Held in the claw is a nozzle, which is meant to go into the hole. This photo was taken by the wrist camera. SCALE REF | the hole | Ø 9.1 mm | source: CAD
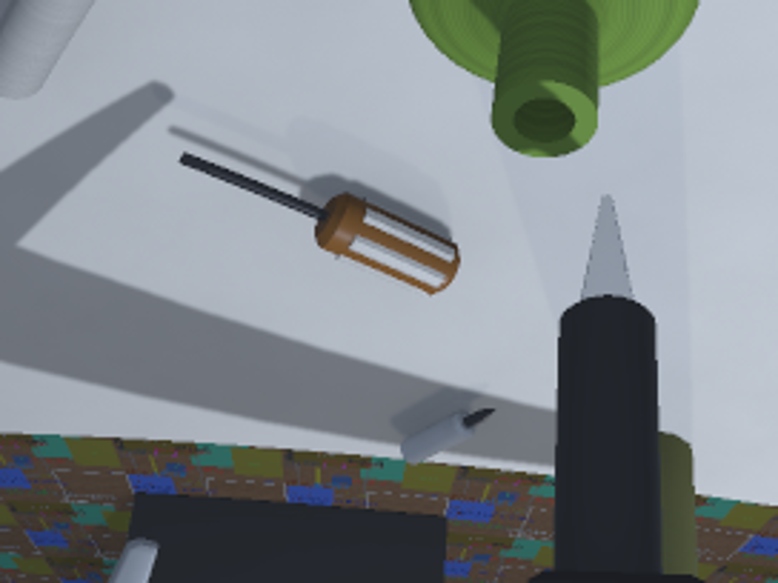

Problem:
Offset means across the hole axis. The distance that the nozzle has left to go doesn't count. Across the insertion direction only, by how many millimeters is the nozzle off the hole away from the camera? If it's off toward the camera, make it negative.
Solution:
+12.5 mm
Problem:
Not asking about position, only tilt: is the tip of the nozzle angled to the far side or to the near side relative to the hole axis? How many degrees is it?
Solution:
0°
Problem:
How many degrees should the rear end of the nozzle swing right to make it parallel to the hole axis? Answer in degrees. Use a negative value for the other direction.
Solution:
0
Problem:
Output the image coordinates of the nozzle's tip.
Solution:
[607, 198]
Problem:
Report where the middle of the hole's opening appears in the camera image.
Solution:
[544, 120]
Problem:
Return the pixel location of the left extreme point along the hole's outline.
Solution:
[513, 120]
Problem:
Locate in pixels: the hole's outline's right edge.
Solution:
[575, 121]
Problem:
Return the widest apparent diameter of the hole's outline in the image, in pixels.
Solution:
62 px
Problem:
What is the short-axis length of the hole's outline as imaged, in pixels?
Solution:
44 px
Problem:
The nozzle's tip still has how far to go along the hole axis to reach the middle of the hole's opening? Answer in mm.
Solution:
4.4 mm
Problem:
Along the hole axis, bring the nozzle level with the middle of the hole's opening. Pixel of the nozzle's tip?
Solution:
[606, 179]
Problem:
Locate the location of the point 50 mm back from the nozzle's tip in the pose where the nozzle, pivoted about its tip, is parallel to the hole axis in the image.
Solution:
[607, 479]
